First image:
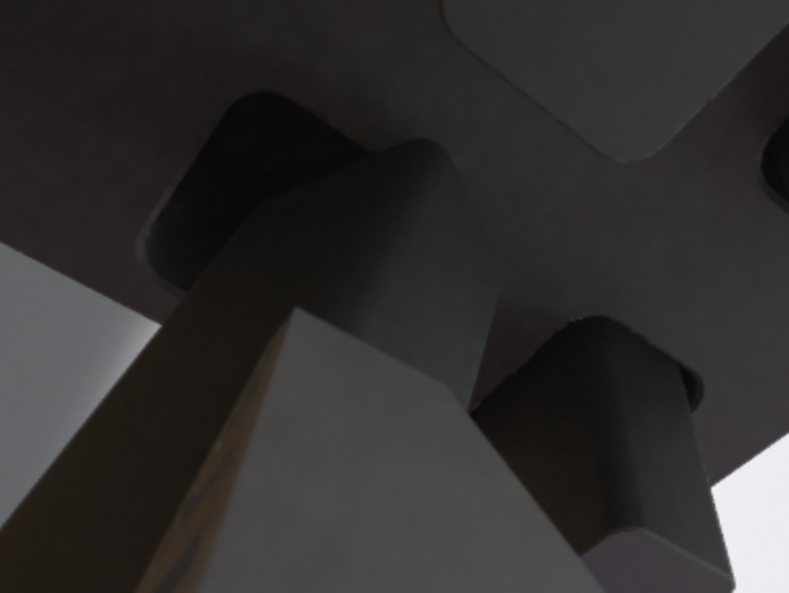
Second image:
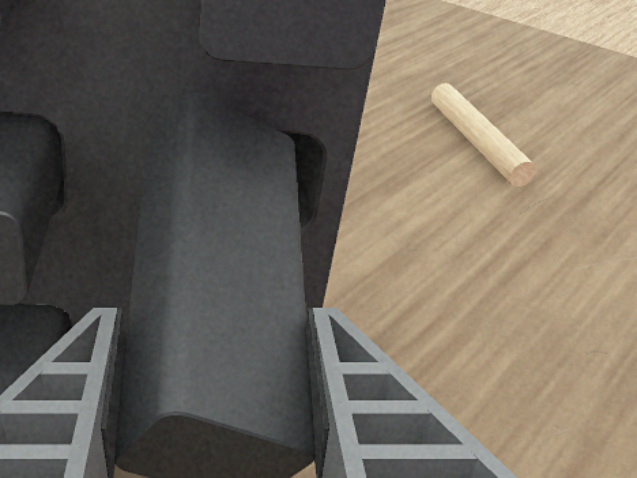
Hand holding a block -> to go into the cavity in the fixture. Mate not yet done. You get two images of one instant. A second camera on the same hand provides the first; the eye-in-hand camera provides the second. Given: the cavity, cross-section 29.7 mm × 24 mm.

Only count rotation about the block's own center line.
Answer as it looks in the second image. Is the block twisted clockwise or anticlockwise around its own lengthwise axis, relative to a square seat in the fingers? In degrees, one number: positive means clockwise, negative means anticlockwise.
+30

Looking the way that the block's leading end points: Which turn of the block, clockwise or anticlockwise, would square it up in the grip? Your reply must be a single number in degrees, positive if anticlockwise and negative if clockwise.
+30

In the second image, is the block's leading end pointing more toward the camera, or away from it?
Away

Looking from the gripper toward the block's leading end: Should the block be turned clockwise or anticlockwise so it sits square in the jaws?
Anticlockwise

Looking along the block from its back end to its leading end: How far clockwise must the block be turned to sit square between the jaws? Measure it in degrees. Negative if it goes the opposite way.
-30
